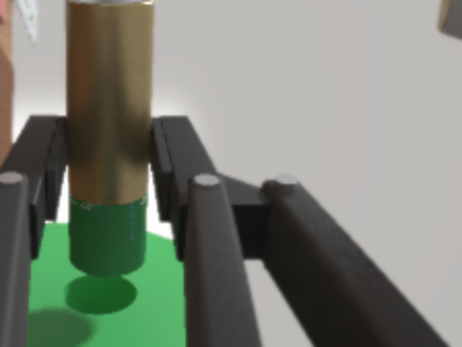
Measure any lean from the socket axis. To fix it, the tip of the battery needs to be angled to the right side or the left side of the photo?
It needs to be angled to the right side.
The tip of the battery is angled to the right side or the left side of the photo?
It is angled to the left side.
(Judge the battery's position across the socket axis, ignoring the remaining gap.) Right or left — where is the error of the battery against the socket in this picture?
Right
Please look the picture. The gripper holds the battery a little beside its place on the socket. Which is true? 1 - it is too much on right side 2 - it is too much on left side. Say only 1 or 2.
1
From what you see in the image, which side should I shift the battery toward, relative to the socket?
The left
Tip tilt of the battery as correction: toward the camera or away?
As correction, the tip should be tilted 3° toward the camera.
